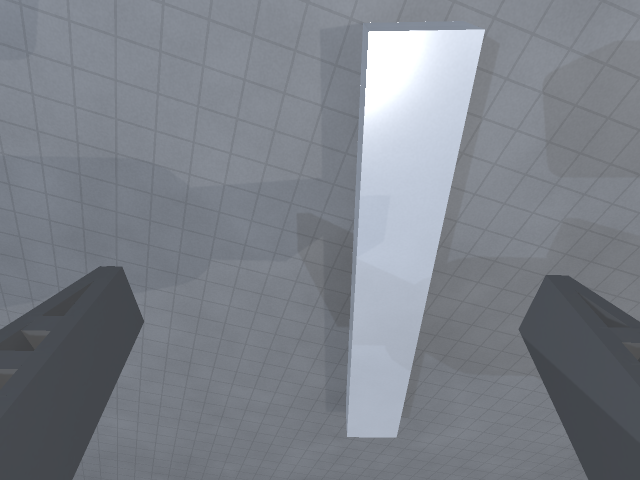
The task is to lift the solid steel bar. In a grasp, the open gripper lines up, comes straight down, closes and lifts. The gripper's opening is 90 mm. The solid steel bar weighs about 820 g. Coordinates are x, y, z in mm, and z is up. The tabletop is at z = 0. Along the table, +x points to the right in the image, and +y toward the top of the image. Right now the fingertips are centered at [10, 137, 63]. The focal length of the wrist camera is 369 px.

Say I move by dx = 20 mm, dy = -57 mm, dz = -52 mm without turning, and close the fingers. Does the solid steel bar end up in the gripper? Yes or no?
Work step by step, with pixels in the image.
Open fingertips: [270, 304] and [480, 308]
Their height above the table: 11 mm
Way in: clear.
The fingers overlap it by 7 mm from their tips.
Width at the pads: 28 mm
Once gripped, the pads press on it head-on.
Weight: about 820 g
Center of mass: [385, 299], 2 mm horizontally from the middle of where it's gripped
The pads can hold that.
Answer: Yes
